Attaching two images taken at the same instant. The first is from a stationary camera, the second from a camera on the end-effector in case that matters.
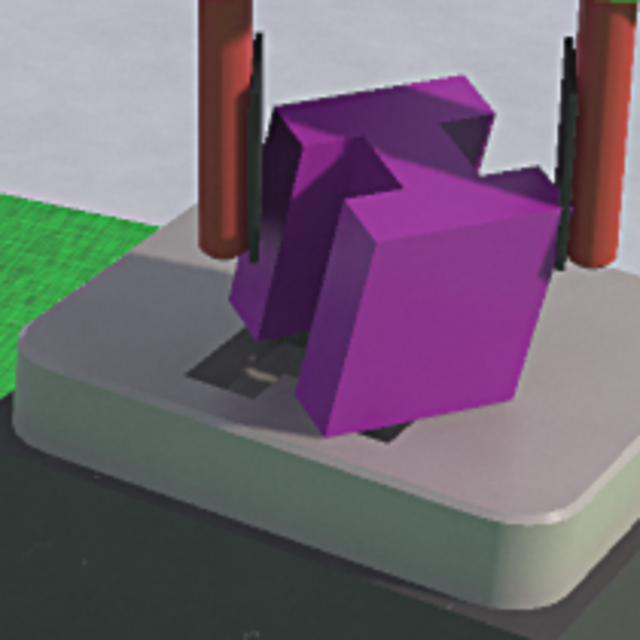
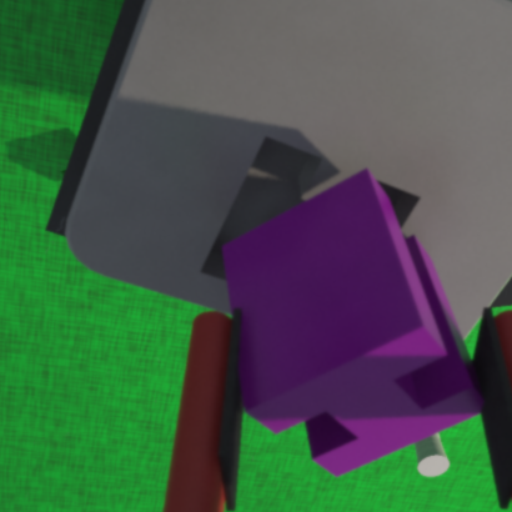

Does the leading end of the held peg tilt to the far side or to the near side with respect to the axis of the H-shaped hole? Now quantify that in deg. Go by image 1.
far side, 12 degrees
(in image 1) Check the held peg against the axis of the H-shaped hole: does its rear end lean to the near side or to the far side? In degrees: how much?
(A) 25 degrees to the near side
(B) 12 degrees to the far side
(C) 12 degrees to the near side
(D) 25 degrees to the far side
C
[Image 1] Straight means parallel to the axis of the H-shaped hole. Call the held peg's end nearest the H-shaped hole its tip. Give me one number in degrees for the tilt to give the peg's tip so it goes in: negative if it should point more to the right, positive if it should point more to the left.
-6°
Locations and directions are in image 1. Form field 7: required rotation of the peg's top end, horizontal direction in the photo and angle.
Left, 6°
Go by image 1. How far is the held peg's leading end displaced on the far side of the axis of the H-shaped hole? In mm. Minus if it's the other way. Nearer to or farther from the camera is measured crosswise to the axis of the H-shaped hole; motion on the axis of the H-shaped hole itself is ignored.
-1.7
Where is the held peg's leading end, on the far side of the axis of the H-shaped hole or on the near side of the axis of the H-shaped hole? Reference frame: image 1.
near side
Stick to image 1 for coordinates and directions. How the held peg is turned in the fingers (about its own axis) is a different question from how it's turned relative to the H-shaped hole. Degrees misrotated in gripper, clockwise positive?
-29°
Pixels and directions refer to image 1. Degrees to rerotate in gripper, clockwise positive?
+29°
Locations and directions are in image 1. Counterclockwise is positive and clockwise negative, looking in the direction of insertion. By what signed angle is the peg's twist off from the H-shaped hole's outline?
-34°
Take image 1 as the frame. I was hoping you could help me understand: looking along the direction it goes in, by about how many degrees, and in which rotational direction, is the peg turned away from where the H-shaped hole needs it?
34° clockwise
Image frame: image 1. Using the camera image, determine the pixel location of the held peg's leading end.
(369, 350)
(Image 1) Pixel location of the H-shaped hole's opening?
(337, 365)
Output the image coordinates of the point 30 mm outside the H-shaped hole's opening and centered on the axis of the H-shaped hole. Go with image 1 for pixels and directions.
(357, 191)
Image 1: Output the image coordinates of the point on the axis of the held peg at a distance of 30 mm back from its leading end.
(410, 199)
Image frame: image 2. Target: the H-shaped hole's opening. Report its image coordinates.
(308, 235)
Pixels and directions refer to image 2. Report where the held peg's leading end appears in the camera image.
(332, 253)
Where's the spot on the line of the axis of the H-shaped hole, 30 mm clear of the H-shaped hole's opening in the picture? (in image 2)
(321, 327)
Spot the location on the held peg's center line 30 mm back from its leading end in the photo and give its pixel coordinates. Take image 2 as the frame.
(364, 371)
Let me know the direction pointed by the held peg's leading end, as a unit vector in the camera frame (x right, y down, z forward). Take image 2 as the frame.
[-0.19, -0.70, 0.69]
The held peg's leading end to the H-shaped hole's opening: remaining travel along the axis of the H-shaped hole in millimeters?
4.2 mm
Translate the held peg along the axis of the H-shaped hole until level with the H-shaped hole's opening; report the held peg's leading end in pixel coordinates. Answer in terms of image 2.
(330, 241)
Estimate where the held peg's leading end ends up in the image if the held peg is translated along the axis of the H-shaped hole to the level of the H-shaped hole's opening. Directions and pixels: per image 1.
(366, 373)
